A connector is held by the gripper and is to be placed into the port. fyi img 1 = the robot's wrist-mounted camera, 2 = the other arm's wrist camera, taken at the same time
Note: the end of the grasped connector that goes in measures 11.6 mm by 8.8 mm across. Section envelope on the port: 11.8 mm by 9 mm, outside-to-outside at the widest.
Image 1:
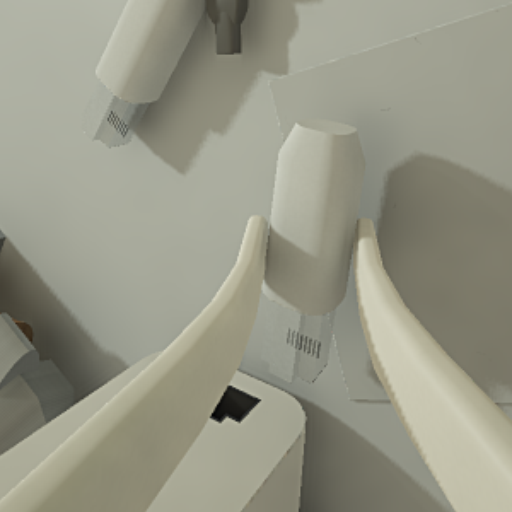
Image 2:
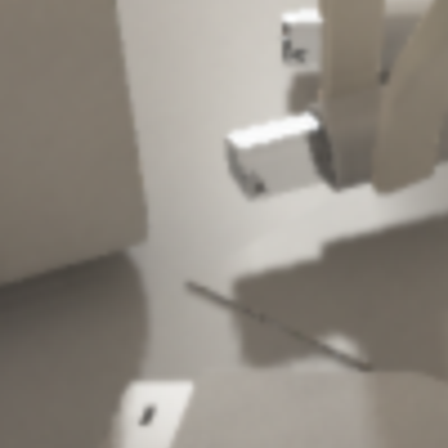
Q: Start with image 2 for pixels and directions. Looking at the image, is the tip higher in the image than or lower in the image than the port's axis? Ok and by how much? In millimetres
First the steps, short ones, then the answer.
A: Tip at (236, 170), port at (114, 168)
Gap along the axis ≈ 16.4 mm
Pushed straight in, it lands at (143, 196)
Its miss has a component of 34.8 px down in the image
Scale that way ≈ 5.94 px/mm
Offset = 34.8 / 5.94 = 5.9 mm
Final answer: Lower, 5.9 mm
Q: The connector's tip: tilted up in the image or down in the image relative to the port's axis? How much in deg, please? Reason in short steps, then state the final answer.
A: Tip at (236, 170)
30 mm back along its center line: (401, 127)
If it were straight, that would be at (396, 125)
The difference has a component of 2.6 px down in the image
At about 5.8 px/mm, that's 2.6 / 5.8 = 0.4 mm
Its back end leans asin(0.4 / 30) = 1° that way, so its tip points up in the image
Final answer: Up, 1 degree
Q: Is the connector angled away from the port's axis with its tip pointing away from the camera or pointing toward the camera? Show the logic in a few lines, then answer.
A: Tip at (236, 170)
30 mm back along its center line: (401, 127)
If it were straight, that would be at (396, 125)
The difference has a component of 4.9 px toward the camera
At about 2.17 px/mm, that's 4.9 / 2.17 = 2.3 mm
Its back end leans asin(2.3 / 30) = 4° that way, so its tip points away from the camera
Final answer: Away
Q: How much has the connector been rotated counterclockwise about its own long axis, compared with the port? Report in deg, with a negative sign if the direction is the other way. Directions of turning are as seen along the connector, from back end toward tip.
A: 1
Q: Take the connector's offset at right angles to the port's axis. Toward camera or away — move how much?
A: 16.2 mm away from the camera.
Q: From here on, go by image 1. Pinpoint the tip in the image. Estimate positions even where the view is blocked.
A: (293, 362)
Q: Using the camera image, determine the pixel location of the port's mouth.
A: (226, 399)
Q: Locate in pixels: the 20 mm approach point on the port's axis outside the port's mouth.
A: (231, 313)
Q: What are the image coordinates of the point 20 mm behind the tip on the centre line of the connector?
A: (306, 268)
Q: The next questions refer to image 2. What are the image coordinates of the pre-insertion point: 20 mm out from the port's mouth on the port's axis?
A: (221, 139)
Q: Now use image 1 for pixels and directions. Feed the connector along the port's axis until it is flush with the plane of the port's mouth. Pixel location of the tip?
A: (288, 438)
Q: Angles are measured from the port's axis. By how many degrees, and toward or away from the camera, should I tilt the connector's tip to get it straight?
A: 3 degrees, toward the camera.
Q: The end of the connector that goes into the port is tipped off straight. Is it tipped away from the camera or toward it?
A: away
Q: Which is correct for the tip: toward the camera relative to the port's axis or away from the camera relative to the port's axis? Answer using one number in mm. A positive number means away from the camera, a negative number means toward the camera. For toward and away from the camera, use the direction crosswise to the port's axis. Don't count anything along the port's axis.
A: -10.8
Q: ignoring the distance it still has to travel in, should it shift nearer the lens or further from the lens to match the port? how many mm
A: further from the lens, 10.8 mm
